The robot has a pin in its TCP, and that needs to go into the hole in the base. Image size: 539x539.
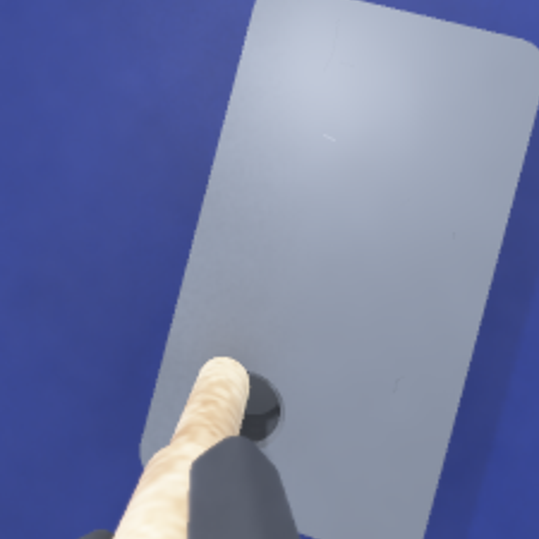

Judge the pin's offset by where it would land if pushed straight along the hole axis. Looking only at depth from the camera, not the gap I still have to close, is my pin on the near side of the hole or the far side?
It's on the near side.

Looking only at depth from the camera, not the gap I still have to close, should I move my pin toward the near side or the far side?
Toward the far side.

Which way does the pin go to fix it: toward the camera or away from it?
Away from the camera, 3 mm.

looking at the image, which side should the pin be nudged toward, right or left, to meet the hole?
right
